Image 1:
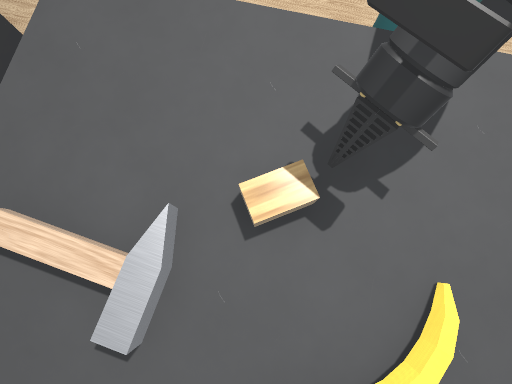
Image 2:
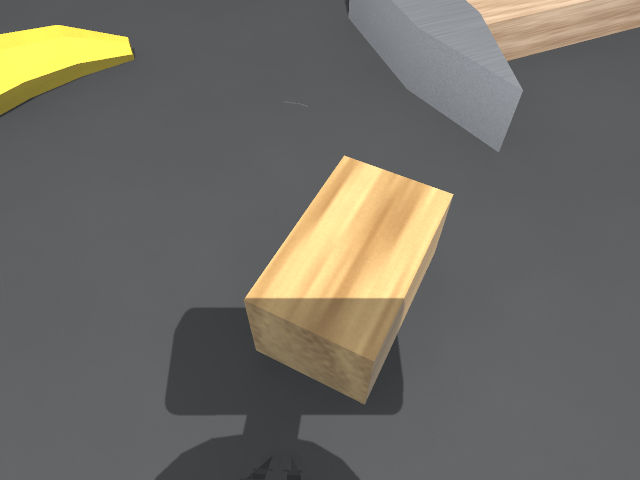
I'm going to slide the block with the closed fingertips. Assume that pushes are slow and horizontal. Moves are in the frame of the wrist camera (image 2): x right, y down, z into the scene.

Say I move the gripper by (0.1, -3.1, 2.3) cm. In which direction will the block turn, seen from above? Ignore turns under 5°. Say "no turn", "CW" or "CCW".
CW

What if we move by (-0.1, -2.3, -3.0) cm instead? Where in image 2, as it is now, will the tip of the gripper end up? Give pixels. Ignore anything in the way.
(264, 427)

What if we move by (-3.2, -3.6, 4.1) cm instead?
(196, 308)
